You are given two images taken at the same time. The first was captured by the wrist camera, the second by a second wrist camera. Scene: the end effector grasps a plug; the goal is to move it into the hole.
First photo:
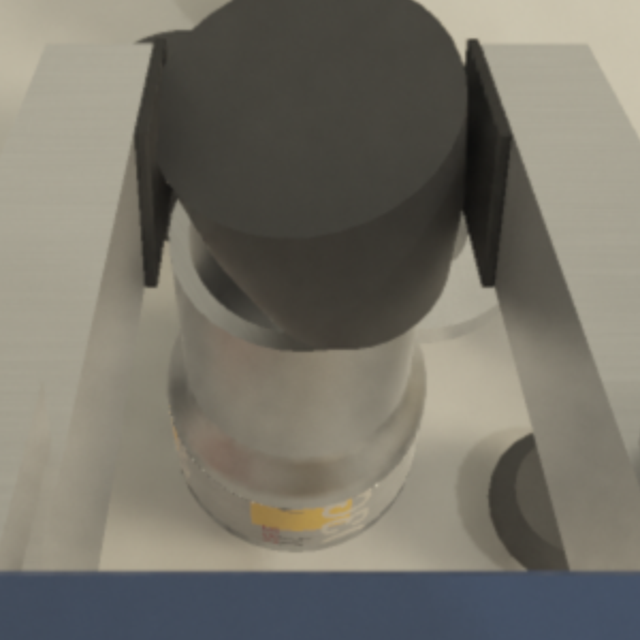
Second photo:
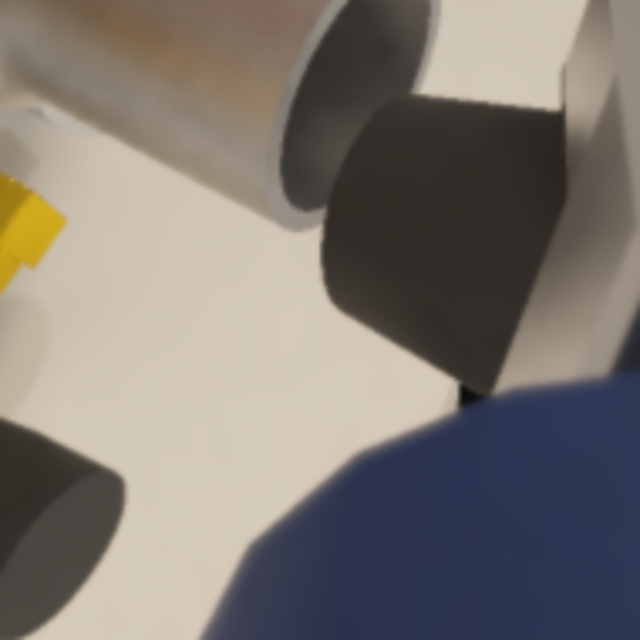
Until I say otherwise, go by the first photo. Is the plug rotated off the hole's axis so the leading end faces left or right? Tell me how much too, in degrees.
right, 10 deg
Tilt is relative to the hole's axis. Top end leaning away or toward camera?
toward
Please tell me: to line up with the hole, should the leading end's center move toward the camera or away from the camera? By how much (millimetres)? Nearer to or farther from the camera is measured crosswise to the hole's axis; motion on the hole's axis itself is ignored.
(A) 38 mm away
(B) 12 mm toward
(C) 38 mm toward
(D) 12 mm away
D
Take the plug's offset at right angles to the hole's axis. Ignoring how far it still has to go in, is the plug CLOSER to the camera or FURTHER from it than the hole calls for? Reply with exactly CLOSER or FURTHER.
CLOSER
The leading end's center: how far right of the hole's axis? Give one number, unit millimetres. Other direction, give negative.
7
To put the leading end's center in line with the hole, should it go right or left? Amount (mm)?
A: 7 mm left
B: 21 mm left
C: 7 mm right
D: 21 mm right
A
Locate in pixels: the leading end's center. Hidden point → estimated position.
(349, 256)
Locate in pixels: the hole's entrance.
(301, 233)
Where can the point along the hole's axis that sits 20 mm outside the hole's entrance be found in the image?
(303, 153)
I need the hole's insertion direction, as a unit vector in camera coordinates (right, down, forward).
[0.00, 0.60, 0.80]
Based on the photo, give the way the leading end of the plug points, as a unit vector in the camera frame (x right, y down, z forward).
[0.18, 0.55, 0.82]
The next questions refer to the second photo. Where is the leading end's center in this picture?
(387, 206)
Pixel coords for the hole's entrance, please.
(359, 91)
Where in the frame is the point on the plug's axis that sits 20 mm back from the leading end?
(537, 257)
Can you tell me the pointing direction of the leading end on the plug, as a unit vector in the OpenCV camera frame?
[-0.90, -0.31, 0.32]
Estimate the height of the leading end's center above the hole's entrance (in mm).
13 mm
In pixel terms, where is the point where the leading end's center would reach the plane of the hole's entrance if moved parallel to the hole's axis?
(296, 159)
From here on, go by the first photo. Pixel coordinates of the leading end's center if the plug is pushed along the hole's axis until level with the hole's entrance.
(344, 303)
